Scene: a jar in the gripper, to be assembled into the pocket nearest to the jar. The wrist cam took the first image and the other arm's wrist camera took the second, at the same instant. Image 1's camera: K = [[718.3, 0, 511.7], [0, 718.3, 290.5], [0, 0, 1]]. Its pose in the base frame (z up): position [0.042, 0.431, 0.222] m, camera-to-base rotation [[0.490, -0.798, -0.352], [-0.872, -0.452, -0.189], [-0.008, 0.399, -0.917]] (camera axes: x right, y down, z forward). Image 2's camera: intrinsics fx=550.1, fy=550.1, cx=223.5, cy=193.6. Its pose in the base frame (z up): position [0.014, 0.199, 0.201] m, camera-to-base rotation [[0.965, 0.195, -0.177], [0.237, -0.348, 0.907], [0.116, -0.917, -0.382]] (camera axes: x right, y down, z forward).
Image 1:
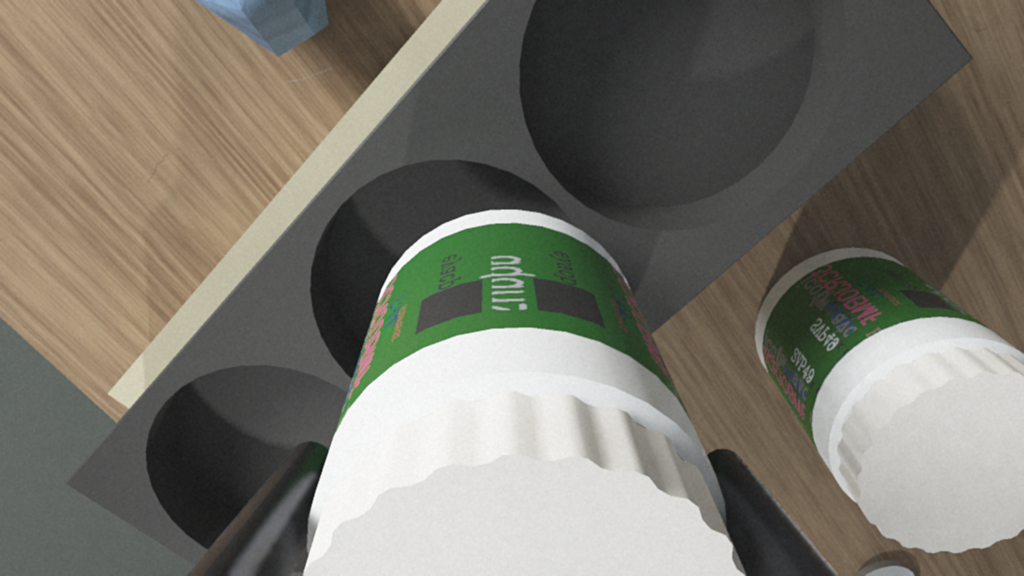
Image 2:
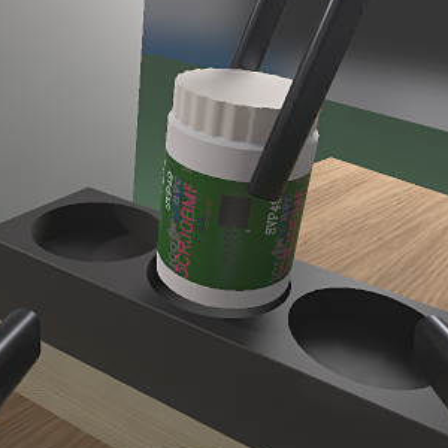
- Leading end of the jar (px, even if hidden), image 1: (506, 330)
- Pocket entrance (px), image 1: (453, 300)
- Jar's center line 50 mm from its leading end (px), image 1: (514, 478)
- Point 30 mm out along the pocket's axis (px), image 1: (440, 365)
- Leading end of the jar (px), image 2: (222, 271)
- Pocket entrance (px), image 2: (219, 274)
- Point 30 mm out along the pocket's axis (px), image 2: (227, 214)
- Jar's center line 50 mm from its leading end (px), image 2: (238, 161)
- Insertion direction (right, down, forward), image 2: [-0.12, 0.92, 0.38]
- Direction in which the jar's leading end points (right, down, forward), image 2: [-0.12, 0.90, 0.42]
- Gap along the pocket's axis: 9.2 mm
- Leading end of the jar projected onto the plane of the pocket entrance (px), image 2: (220, 290)
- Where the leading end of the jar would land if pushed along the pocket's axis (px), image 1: (506, 312)
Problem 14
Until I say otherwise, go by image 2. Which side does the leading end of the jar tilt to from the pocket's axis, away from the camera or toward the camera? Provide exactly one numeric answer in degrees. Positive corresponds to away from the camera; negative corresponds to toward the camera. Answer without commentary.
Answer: +2
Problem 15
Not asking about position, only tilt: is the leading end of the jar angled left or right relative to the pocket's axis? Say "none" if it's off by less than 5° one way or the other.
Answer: none
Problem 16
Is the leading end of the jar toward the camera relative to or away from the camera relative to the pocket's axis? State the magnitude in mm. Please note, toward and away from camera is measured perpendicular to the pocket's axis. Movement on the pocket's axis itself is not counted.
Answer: Toward, 12.4 mm
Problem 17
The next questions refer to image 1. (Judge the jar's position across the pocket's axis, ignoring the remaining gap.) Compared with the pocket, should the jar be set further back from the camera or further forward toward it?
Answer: Further forward
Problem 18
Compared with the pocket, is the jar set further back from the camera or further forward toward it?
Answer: Further back
